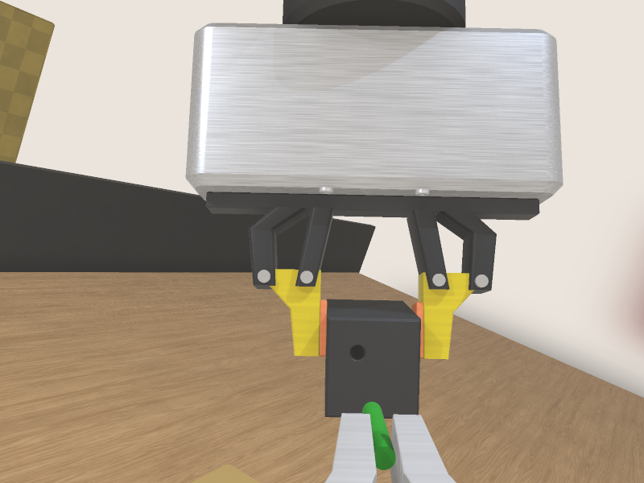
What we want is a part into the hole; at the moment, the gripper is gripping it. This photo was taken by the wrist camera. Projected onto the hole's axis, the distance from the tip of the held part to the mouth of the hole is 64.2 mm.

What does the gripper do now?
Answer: It's lined up and straight, so slide it straight in.
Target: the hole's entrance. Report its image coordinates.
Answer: (357, 353)
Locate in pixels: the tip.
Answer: (371, 411)
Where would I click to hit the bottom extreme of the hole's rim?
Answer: (357, 360)
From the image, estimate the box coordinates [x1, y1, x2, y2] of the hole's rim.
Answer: [350, 345, 365, 360]
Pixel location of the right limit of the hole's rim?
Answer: (365, 353)
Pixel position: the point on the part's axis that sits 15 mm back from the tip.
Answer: (377, 433)
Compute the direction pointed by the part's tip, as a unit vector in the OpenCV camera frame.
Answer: [0.00, -0.02, 1.00]
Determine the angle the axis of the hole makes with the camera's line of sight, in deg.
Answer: 12
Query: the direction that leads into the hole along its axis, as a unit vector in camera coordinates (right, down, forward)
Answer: [0.01, -0.02, 1.00]
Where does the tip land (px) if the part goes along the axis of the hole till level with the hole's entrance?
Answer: (357, 353)
